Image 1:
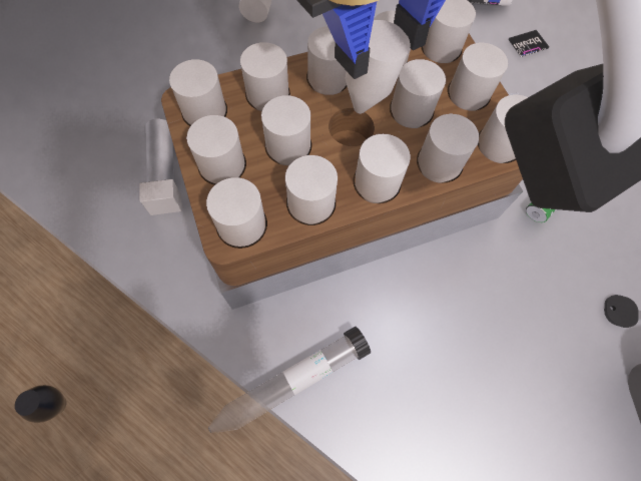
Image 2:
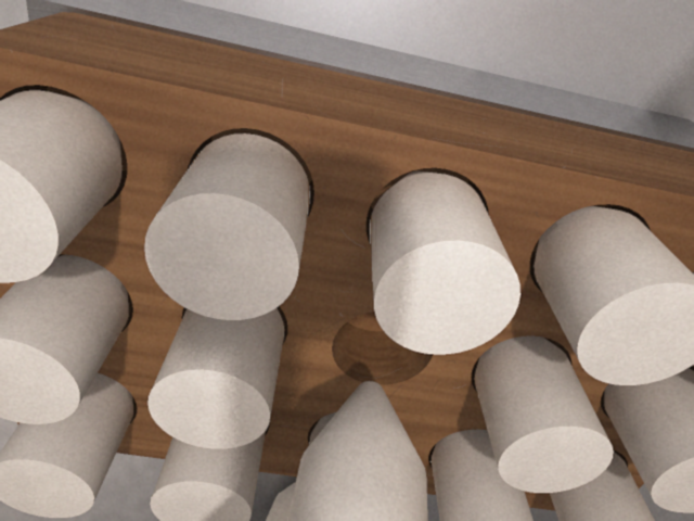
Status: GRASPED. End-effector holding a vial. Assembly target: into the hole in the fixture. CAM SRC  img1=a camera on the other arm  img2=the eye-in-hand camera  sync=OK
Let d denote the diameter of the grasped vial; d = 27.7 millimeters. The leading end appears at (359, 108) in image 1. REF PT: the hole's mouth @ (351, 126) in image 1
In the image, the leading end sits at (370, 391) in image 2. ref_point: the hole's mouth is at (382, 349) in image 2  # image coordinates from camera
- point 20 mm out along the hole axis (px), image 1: (354, 106)
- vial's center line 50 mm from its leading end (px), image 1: (381, 46)
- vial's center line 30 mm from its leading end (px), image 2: (360, 495)
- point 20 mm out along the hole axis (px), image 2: (386, 405)
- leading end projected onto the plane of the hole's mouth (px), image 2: (368, 349)
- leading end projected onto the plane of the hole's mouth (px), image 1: (356, 124)

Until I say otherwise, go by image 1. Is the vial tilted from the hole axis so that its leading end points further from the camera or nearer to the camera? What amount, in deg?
nearer, 1°

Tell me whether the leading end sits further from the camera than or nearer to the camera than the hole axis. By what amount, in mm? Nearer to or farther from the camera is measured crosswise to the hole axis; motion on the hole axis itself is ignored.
further, 2.5 mm

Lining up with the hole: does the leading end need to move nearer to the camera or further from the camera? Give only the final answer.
nearer

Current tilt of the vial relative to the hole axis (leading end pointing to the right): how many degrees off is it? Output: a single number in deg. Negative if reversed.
-7

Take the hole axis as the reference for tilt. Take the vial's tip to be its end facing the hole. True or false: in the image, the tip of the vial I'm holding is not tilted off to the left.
False
